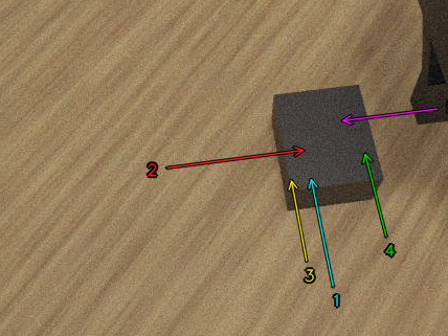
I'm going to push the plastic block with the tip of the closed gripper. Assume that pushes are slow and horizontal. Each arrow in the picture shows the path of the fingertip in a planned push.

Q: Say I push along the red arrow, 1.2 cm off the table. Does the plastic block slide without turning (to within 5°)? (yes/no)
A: yes
